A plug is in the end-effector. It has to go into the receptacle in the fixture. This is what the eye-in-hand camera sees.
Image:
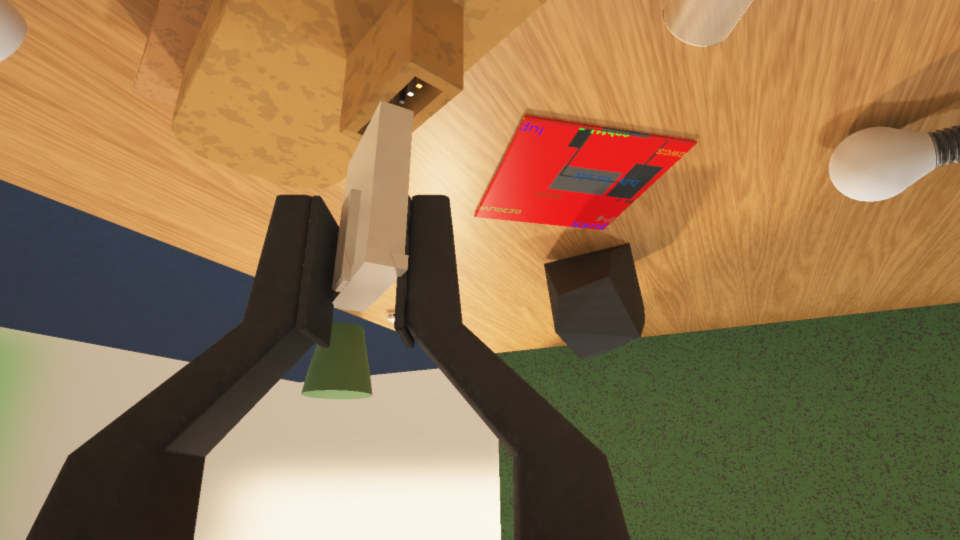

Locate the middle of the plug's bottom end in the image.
(378, 138)
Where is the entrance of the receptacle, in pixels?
(397, 113)
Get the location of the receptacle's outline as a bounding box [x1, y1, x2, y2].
[356, 76, 443, 144]
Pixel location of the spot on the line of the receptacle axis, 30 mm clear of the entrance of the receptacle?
(387, 284)
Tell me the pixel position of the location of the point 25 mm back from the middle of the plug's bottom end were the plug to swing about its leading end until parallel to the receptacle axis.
(367, 286)
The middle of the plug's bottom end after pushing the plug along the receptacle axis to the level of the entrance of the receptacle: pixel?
(380, 109)
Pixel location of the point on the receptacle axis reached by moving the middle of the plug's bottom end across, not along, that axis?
(395, 142)
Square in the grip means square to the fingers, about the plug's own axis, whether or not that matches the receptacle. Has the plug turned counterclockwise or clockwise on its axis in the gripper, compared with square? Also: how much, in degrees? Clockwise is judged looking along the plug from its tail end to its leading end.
Clockwise, 27.8°
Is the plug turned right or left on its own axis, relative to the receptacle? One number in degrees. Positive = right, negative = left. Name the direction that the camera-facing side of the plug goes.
-12.7
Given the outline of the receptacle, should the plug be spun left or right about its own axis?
Right
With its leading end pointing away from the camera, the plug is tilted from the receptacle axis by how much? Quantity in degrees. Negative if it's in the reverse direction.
1.6
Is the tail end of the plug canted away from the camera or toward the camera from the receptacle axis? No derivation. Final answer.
Toward
